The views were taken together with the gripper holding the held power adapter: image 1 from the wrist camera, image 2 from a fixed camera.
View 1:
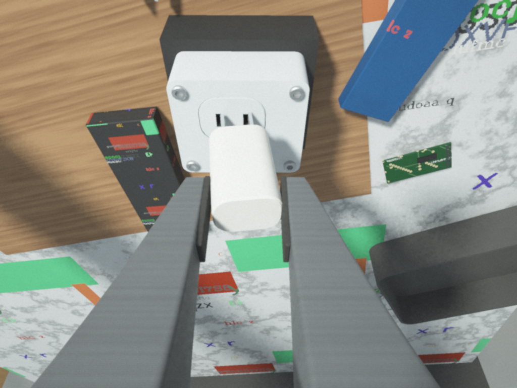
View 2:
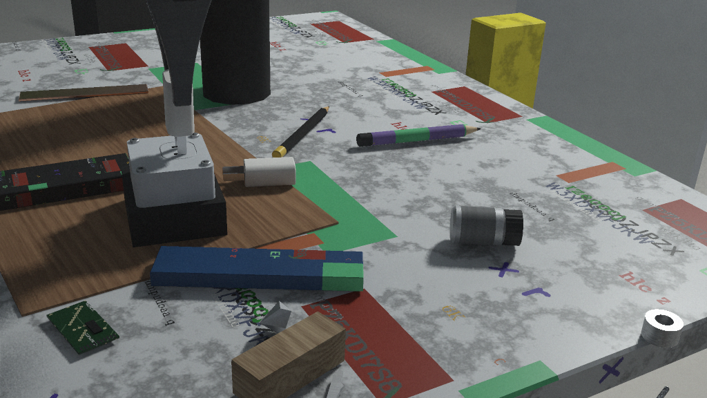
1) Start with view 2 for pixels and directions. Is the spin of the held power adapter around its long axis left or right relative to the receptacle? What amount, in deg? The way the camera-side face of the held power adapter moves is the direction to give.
0°
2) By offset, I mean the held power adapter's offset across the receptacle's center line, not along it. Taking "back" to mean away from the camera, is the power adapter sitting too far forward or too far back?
too far forward
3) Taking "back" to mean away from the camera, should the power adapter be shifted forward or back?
back
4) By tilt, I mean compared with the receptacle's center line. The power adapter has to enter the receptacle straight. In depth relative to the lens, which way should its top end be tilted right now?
Away from the lens
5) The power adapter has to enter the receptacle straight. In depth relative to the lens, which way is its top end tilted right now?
Toward the lens
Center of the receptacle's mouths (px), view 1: (232, 120)
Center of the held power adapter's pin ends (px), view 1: (236, 118)
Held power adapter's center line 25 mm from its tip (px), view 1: (240, 153)
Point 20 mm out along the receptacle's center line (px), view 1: (230, 148)
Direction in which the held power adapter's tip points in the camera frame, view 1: [-0.11, -0.74, 0.67]
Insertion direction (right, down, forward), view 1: [0.00, -0.74, 0.67]
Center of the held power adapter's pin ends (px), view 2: (180, 149)
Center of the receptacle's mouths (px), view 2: (178, 150)
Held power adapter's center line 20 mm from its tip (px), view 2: (179, 125)
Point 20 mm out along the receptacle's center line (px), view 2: (176, 124)
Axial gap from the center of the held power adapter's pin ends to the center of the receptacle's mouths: 1 mm
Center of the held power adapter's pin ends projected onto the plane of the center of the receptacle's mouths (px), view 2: (181, 150)
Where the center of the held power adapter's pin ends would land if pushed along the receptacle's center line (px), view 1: (236, 117)
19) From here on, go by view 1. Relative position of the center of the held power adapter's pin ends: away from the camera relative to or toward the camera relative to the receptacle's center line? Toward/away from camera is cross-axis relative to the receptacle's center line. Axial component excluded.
Toward
